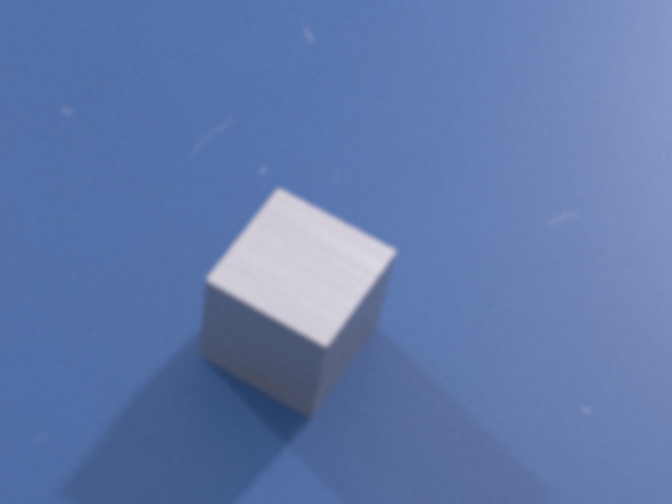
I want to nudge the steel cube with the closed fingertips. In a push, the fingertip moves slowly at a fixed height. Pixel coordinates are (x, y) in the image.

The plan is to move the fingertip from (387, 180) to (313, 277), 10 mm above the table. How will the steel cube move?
It slides along with almost no turn.
